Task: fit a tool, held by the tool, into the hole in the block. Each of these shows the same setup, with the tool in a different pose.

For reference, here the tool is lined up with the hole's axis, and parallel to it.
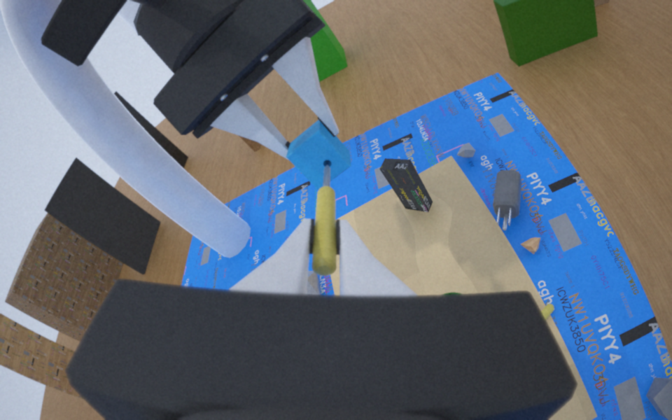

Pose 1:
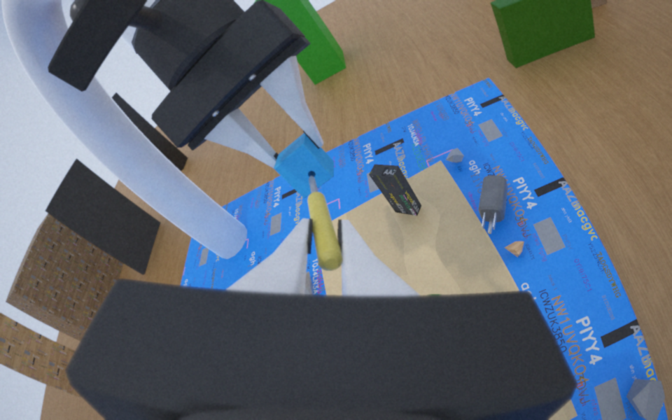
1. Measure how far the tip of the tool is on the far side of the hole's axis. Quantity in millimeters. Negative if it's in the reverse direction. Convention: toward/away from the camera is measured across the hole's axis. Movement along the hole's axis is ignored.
-6

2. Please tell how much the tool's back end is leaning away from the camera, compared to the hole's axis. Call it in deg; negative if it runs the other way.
-7

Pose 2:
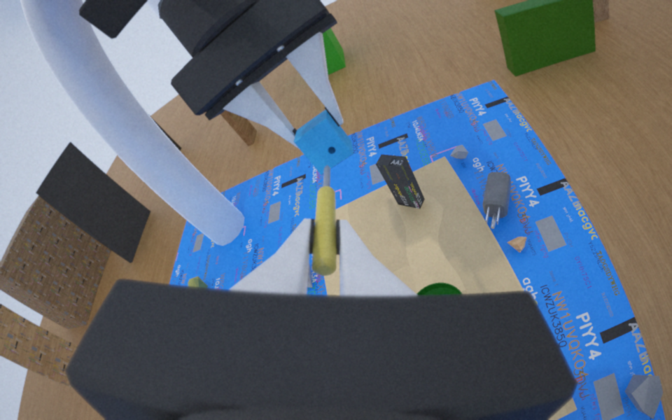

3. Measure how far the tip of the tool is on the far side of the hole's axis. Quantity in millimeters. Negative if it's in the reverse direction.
+2

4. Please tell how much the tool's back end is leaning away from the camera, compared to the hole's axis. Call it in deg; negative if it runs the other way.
0

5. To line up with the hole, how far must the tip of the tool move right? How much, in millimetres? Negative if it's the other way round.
+3

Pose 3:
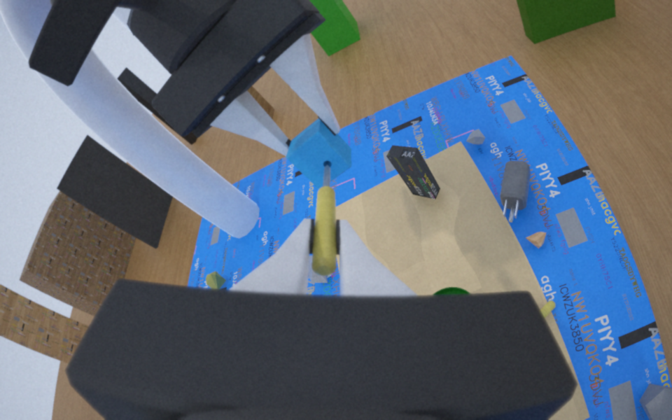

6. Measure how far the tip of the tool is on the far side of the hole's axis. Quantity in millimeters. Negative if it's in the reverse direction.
0

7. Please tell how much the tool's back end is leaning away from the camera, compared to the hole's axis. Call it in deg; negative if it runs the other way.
-5

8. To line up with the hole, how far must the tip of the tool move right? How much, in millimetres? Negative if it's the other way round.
0

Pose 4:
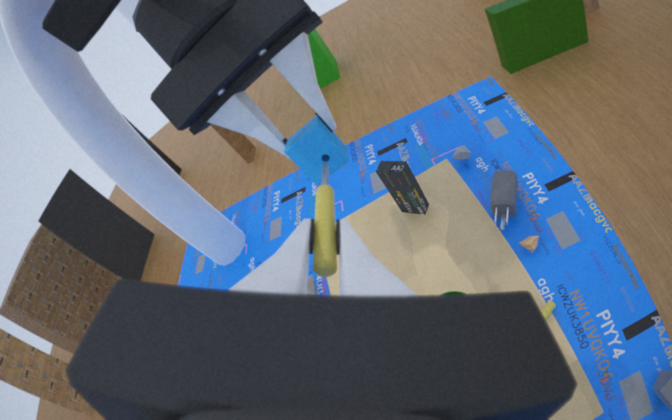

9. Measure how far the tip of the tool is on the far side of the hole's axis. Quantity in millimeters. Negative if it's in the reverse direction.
+1

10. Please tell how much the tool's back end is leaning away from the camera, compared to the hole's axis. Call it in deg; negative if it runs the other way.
+4

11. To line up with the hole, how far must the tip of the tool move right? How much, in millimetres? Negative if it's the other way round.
0

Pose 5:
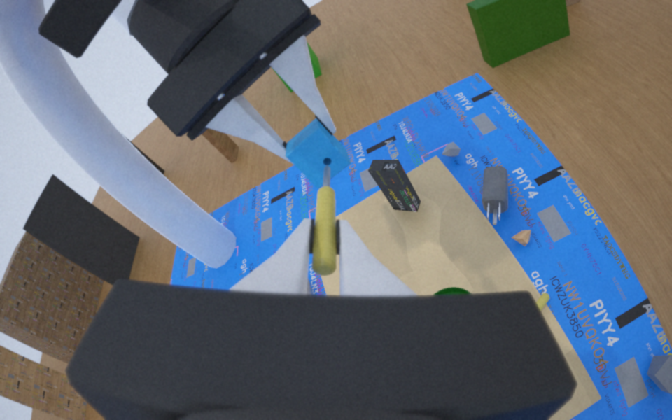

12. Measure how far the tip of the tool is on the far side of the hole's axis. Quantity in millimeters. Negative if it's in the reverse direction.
+2

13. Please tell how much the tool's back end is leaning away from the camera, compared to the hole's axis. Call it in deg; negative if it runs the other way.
+1

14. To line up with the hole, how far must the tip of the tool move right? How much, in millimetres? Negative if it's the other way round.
0

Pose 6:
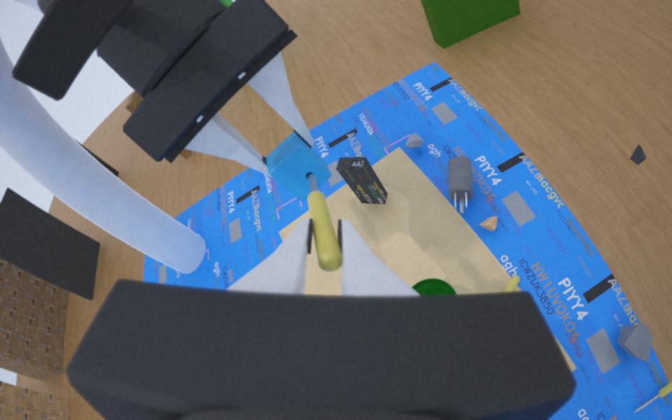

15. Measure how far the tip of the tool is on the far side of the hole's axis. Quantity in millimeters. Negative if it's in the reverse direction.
-2

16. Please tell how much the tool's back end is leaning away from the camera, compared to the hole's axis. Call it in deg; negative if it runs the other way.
-8

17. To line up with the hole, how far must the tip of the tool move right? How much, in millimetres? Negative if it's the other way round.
-1

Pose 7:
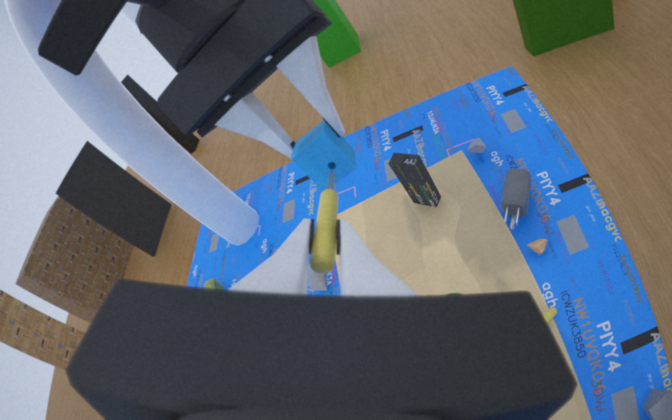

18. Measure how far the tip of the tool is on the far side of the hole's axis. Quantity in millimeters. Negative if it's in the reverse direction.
+3

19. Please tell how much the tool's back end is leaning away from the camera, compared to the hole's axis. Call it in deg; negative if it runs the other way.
-6

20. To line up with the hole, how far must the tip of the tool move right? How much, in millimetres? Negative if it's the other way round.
0
